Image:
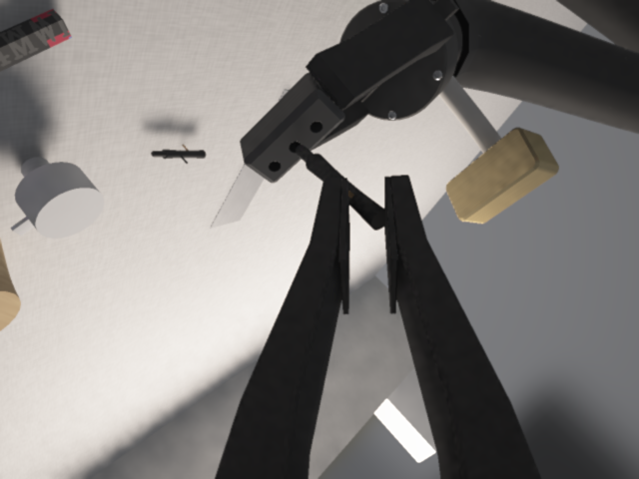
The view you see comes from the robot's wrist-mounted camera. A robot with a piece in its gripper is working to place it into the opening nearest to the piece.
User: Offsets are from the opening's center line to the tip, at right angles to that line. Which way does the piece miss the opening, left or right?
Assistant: right
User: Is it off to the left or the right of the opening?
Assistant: right
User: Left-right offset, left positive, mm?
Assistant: -1.3 mm
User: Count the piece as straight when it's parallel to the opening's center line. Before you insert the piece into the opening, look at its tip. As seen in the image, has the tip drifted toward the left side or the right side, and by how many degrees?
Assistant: The left side, 18 degrees
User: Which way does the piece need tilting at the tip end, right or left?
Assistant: Right
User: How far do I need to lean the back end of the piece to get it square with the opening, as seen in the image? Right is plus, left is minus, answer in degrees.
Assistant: -18°
